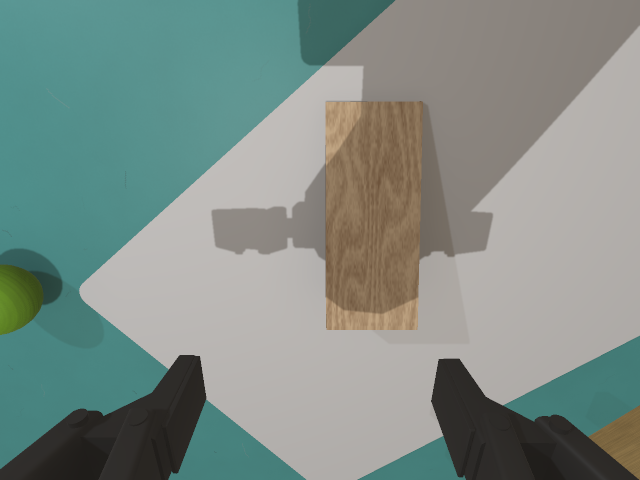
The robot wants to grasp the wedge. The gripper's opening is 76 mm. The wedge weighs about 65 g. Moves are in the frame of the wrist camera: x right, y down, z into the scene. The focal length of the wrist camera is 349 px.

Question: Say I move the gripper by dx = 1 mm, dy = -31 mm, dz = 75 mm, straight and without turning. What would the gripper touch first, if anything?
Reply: The wedge
